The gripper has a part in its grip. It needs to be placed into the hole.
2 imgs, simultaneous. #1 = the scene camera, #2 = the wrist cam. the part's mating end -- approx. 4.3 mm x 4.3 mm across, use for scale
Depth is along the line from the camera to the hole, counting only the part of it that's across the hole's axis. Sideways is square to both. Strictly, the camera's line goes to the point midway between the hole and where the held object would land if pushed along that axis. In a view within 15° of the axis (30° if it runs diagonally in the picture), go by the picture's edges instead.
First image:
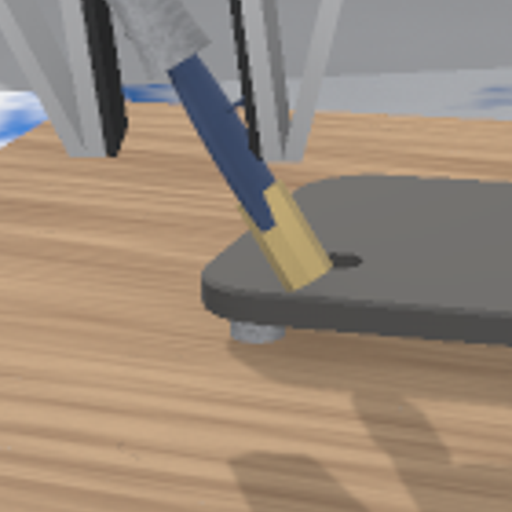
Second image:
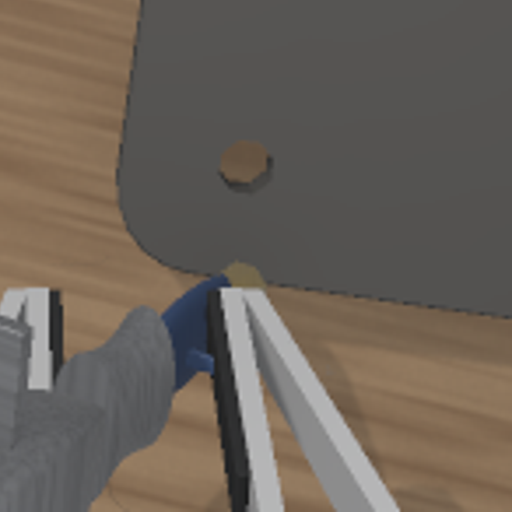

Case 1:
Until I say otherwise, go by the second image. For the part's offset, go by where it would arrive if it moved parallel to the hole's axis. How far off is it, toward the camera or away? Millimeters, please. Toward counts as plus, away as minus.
-9.6 mm
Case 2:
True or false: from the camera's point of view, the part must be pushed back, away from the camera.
False
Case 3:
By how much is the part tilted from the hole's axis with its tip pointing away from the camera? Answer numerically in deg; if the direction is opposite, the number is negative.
15
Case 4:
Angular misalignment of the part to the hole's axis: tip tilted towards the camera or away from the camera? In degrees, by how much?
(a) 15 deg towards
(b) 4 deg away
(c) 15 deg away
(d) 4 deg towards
c
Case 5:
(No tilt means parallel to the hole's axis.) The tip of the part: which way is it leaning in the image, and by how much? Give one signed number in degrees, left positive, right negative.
-26°
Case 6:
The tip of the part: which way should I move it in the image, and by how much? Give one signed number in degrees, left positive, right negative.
26°
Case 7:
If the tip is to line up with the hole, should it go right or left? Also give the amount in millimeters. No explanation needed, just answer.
4.0 mm right
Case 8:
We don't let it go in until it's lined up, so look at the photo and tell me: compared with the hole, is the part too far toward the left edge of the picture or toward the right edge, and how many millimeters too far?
Toward the left edge, 4.0 mm
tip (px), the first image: (310, 279)
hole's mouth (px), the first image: (335, 261)
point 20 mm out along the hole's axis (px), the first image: (324, 43)
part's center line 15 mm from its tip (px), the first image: (220, 128)
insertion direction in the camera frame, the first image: [0.06, 1.00, 0.08]
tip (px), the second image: (244, 287)
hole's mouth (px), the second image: (246, 167)
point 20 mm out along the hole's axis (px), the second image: (285, 261)
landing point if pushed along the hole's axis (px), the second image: (241, 279)
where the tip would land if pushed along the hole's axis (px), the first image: (311, 296)
